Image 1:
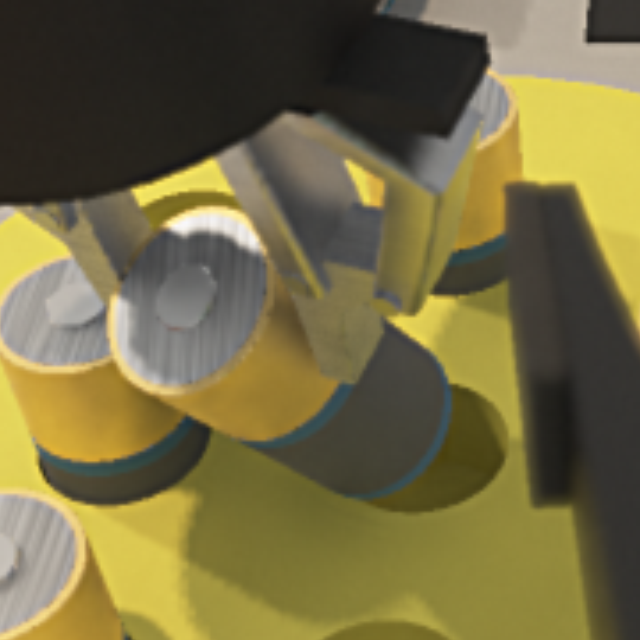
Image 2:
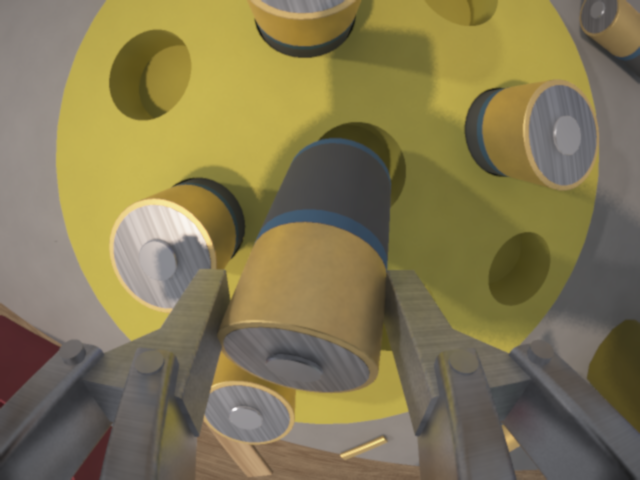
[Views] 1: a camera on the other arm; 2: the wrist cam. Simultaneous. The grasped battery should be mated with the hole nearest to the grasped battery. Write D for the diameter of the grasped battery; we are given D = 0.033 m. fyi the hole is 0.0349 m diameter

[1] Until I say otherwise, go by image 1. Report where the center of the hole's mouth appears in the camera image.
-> (420, 444)

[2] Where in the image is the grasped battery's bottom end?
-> (376, 417)

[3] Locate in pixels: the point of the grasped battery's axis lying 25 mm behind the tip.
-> (307, 373)

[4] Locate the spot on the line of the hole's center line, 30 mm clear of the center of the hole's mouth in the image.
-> (402, 334)

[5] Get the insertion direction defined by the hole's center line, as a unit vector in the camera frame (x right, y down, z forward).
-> [0.07, 0.66, 0.75]

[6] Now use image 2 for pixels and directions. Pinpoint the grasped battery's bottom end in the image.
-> (339, 183)

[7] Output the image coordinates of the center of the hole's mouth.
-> (357, 172)

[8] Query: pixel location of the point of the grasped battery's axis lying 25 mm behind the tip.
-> (325, 238)

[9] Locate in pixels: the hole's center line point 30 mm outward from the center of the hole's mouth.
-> (374, 184)

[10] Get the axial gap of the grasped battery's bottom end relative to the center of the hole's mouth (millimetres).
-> 8

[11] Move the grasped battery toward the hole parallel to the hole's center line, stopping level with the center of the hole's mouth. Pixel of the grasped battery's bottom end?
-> (336, 180)

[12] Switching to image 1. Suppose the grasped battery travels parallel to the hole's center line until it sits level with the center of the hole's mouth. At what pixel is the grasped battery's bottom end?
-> (381, 446)

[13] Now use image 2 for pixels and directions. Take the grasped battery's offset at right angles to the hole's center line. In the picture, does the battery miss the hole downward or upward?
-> It misses downward in the picture.

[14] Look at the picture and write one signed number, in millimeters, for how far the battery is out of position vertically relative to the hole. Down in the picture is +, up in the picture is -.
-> +3 mm

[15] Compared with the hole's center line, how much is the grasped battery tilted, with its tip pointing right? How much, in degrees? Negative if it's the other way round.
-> +12

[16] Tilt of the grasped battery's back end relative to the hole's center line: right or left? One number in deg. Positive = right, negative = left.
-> -12

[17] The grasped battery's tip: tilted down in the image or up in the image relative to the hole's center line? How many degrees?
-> 28 degrees up

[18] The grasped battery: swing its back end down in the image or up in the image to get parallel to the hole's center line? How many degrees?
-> 28 degrees up

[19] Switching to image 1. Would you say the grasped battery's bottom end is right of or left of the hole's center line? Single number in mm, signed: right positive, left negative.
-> -8

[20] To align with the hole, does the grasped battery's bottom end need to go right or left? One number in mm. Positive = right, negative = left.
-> +8

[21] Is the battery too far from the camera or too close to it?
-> Too far from the camera, by 1 mm.

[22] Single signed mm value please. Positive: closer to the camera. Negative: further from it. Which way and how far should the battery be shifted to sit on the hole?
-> 1

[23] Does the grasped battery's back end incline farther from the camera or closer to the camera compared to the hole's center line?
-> Closer
